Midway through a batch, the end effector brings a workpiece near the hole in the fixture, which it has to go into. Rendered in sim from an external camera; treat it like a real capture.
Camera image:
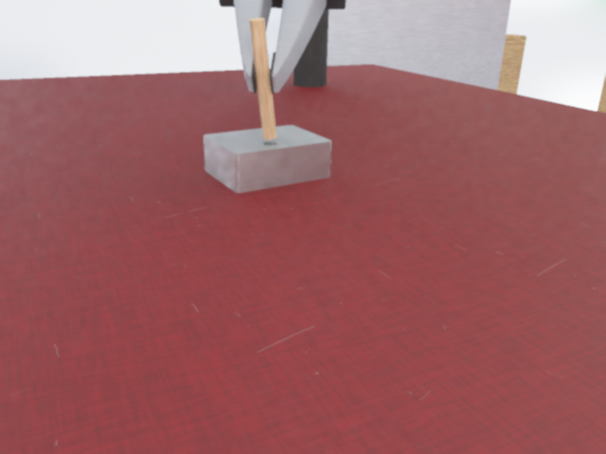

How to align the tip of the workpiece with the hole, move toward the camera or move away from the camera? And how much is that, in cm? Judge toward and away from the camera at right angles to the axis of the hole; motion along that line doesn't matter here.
Unclear from this view: probably between 0.5 cm toward and 0.8 cm away. I'd look again from closer, or from another side.

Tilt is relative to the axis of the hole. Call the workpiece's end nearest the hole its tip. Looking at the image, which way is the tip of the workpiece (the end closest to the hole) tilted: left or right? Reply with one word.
right

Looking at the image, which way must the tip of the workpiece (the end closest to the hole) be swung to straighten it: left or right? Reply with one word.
left

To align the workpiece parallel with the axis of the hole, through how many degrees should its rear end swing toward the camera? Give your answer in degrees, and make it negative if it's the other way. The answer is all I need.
-8

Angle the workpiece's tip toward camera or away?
toward
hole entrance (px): [270, 143]
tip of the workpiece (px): [269, 137]
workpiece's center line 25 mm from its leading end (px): [266, 104]
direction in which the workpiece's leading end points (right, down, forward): [0.07, 0.85, 0.53]
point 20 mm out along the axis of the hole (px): [270, 116]
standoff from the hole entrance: 0.5 cm
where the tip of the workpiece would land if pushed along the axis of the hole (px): [269, 144]
